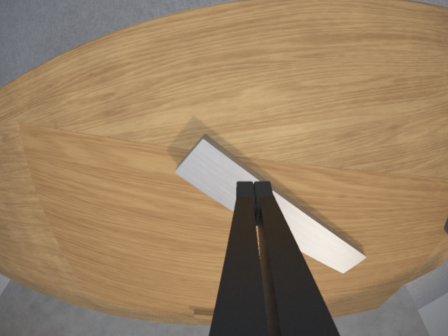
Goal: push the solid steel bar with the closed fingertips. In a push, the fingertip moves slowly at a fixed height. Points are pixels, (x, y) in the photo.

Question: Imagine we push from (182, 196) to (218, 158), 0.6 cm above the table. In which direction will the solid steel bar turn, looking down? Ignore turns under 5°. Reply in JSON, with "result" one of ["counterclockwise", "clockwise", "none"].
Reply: {"result": "clockwise"}
